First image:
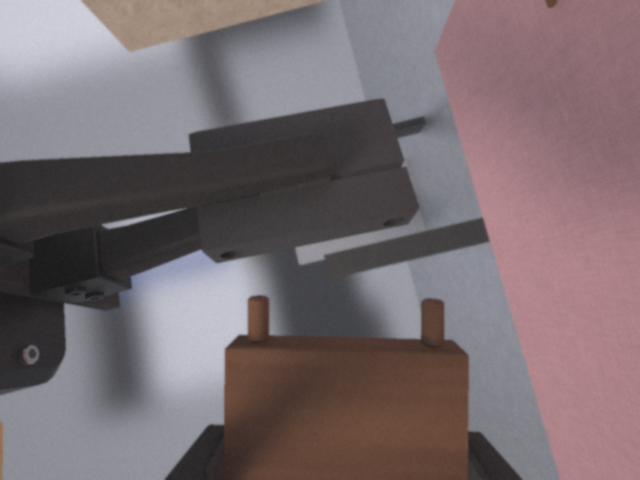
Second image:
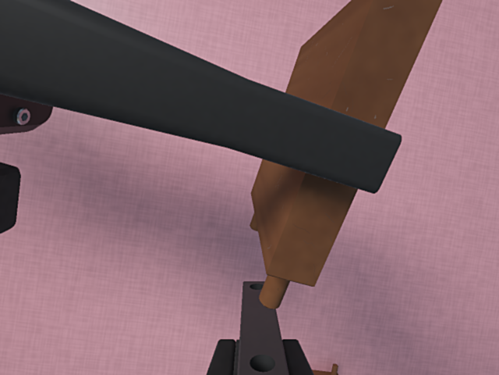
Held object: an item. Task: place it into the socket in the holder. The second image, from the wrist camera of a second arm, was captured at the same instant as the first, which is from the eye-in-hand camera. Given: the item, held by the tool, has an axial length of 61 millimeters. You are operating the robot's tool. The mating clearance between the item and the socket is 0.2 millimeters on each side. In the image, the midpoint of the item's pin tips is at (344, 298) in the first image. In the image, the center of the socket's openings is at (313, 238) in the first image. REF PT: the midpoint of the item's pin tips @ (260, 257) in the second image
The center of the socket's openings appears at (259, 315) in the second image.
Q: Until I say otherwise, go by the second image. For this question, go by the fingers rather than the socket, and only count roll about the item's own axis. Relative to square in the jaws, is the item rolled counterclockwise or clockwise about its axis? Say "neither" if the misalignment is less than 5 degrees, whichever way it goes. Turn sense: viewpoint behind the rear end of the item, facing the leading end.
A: neither
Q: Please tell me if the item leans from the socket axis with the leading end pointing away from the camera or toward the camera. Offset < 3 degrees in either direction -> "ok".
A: Away
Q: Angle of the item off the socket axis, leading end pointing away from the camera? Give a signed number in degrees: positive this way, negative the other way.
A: 12
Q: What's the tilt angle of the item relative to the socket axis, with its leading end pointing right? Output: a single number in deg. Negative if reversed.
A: -19
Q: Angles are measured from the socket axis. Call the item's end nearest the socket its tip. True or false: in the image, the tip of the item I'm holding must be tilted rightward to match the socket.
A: True
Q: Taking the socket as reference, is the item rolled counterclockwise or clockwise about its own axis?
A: Counterclockwise
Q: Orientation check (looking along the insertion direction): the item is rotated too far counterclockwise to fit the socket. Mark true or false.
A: True
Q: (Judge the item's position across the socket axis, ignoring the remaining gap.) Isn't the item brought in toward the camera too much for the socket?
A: No
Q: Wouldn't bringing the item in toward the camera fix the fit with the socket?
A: Yes
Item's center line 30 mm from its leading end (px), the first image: (343, 435)
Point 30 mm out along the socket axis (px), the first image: (343, 376)
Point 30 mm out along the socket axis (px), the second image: (259, 204)
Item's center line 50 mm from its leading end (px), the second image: (328, 76)
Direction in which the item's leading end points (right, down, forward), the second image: [-0.31, 0.92, 0.25]
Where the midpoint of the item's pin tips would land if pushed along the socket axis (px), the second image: (260, 308)
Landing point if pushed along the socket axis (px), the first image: (329, 235)
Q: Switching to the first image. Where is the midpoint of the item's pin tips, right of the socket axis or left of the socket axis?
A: Right
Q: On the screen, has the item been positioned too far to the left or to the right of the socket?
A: It has been positioned too far to the right.
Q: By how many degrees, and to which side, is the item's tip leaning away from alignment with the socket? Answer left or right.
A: 13 degrees, right
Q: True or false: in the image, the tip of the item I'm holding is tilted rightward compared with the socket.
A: True
